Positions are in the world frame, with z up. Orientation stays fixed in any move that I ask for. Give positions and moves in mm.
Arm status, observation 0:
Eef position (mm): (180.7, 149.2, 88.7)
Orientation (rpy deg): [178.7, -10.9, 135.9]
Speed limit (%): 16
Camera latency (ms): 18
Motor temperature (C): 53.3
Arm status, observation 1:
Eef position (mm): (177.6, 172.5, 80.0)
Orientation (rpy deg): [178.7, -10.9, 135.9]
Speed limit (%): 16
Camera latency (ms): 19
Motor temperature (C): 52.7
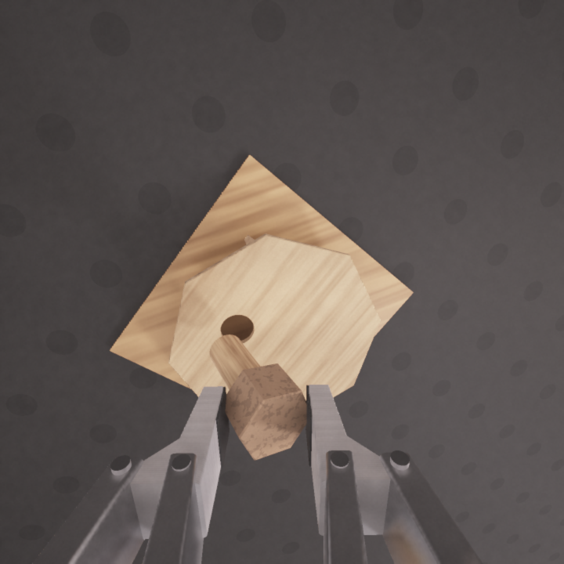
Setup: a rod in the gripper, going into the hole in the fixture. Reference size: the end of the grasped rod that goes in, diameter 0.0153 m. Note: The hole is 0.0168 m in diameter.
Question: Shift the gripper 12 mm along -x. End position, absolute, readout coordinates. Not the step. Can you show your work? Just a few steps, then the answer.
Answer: Now at (177.6, 172.5, 80.0)
Move by (-12.0, 0.0, 0.0)
x: 177.6 - 12.0 = 165.6
y: 172.5 + 0.0 = 172.5
z: 80.0 + 0.0 = 80.0
Final answer: (165.6, 172.5, 80.0)
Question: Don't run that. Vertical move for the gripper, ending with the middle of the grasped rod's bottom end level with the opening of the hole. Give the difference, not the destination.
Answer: (0.0, 0.0, -12.2)
